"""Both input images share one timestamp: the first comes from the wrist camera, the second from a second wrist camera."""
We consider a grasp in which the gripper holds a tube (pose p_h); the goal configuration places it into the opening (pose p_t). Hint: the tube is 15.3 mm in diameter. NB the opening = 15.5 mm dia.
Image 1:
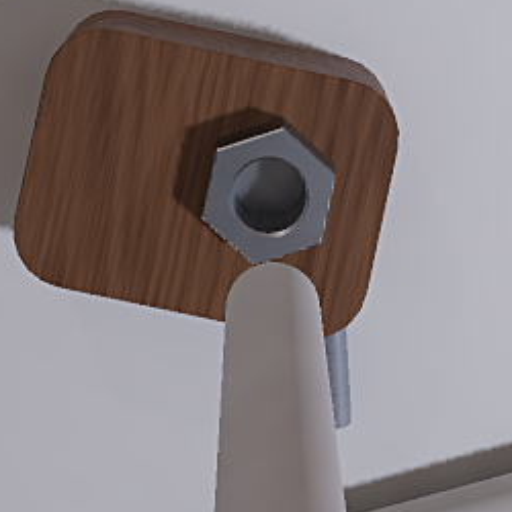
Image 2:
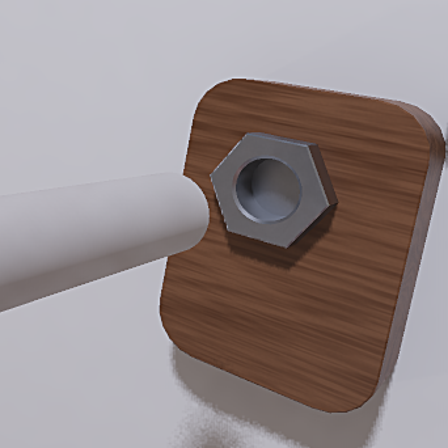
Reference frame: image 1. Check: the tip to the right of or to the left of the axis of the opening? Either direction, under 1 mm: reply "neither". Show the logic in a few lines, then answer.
Tip at [272, 309], opening at [269, 197]
Gap along the axis ≈ 52.1 mm
Pushed straight in, it lands at [268, 197]
Its miss has a component of 0.1 px left
Scale that way ≈ 4.81 px/mm
Offset = 0.1 / 4.81 = 0.0 mm
Answer: neither
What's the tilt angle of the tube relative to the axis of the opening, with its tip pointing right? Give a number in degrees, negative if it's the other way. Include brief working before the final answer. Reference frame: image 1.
Tip at [272, 309]
30 mm back along its center line: [276, 407]
If it were straight, that would be at [276, 407]
The difference has a component of 0.0 px left
At about 7.32 px/mm, that's 0.0 / 7.32 = 0.0 mm
Its back end leans asin(0.0 / 30) = 0° that way
Answer: 0
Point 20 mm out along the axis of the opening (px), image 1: [270, 233]
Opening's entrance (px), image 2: [265, 189]
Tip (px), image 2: [170, 212]
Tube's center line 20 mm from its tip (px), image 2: [118, 224]
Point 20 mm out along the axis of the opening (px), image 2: [234, 197]
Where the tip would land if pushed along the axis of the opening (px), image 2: [265, 189]
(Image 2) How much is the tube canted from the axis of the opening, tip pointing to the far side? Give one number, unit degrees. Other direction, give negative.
0
